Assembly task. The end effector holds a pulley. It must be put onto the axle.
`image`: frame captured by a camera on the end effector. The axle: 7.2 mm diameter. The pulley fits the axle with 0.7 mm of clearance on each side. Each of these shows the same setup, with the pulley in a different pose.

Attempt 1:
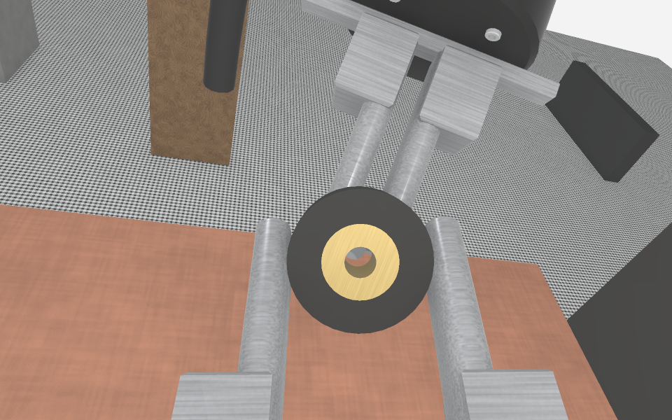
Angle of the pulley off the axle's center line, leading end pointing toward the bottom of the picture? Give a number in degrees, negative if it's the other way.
-1

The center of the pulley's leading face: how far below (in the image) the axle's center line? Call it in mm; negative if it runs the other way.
1

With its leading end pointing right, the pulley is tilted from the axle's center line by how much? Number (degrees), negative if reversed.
-2

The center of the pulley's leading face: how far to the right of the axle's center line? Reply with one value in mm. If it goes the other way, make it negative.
1

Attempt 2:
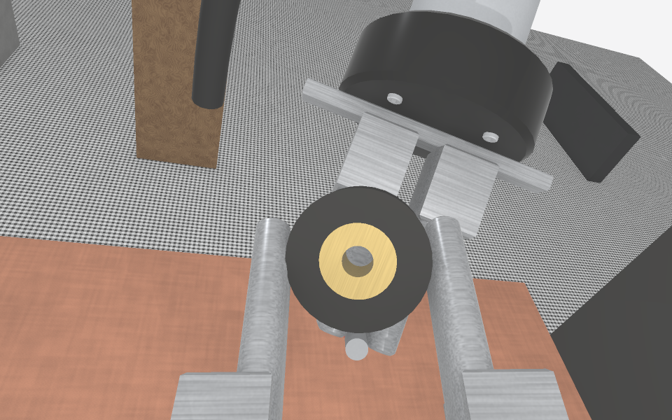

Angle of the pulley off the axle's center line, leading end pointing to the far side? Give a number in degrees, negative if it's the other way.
2

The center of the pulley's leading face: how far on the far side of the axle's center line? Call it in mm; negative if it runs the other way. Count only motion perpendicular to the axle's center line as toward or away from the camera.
-31

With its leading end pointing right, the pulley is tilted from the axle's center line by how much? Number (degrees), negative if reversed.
6

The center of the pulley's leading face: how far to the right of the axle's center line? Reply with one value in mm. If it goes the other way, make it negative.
6

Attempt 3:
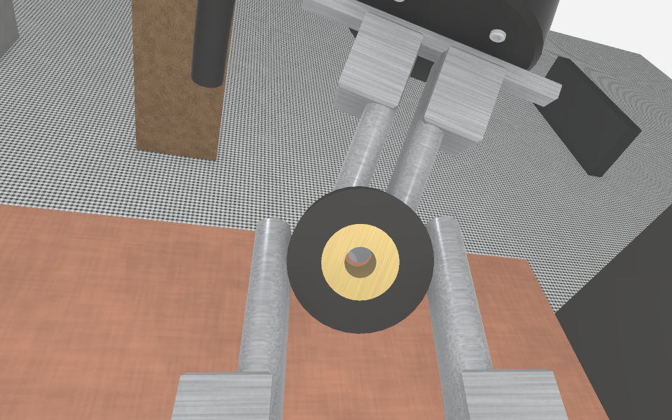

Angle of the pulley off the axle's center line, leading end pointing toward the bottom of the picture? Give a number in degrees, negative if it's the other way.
0

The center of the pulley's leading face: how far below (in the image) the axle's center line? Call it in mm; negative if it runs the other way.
0

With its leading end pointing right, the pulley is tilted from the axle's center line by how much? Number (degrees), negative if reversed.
0

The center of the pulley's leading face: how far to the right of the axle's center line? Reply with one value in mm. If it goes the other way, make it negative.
-1

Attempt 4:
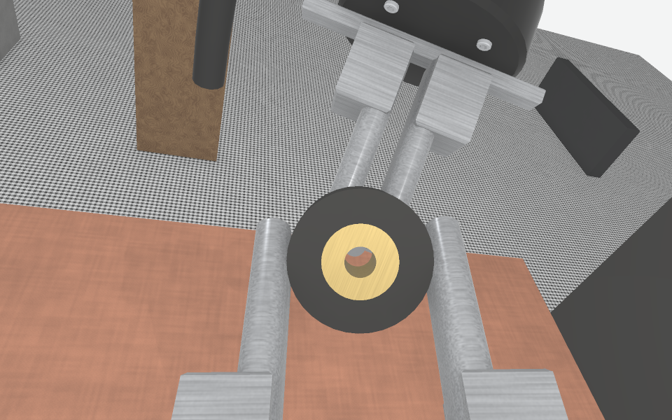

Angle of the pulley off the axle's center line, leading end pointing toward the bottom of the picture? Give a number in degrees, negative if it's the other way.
0

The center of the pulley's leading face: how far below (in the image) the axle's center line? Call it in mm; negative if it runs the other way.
0

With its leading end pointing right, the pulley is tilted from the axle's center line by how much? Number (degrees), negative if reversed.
0

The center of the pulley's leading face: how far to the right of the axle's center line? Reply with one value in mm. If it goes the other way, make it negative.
0

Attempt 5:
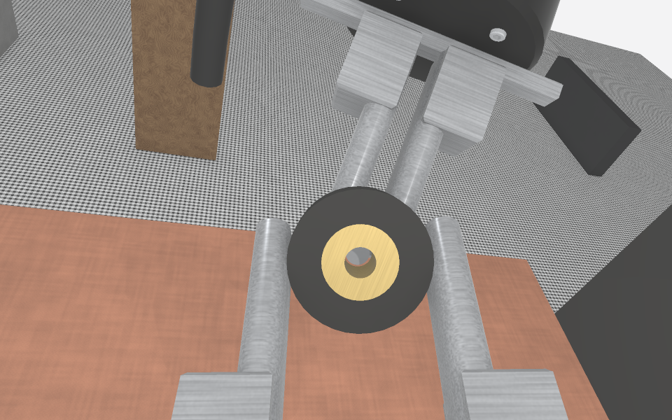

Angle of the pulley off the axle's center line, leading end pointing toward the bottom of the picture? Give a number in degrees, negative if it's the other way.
0

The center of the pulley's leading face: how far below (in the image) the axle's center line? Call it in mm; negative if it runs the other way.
0

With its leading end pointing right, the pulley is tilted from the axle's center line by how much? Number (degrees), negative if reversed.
0

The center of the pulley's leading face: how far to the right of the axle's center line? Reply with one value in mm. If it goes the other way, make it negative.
0

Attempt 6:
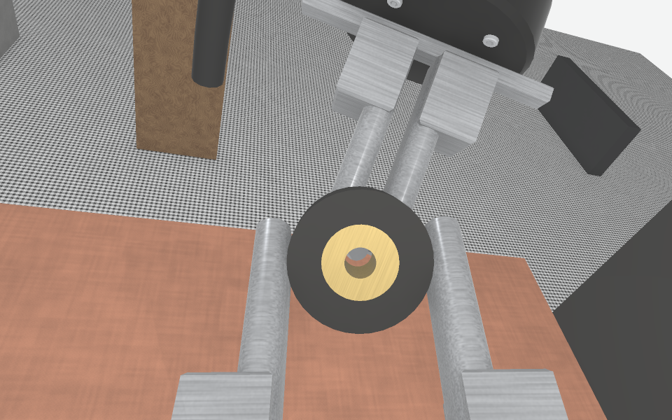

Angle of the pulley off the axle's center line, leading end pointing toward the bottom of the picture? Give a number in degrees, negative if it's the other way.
0

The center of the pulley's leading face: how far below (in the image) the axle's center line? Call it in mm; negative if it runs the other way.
0

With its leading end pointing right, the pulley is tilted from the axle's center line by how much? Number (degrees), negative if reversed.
0

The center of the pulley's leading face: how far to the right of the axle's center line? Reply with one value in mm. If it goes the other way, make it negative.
0

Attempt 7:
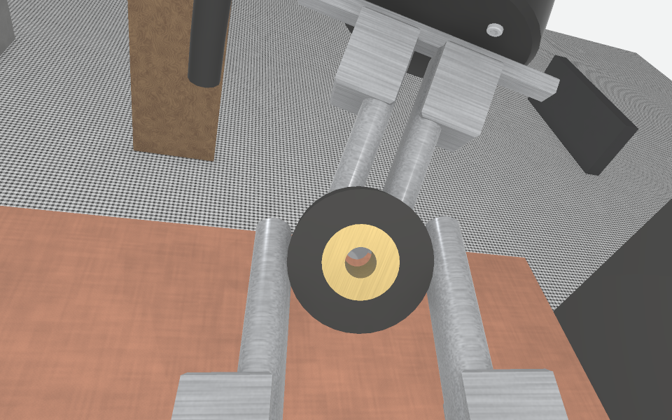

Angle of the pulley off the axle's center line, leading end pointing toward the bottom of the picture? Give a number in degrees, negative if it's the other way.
0

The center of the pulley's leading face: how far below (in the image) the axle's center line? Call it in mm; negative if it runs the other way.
1

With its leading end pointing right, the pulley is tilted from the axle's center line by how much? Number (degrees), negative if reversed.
-1

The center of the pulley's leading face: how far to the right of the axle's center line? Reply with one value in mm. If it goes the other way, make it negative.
0

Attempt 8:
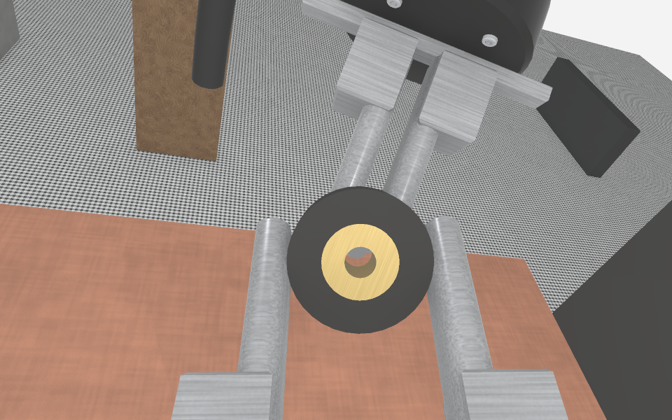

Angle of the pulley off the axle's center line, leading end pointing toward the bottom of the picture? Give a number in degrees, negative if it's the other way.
0

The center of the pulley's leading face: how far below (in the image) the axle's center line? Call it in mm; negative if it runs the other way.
0

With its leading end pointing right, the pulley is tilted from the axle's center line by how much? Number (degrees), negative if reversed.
0

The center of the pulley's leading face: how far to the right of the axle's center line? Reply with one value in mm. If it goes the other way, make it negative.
0
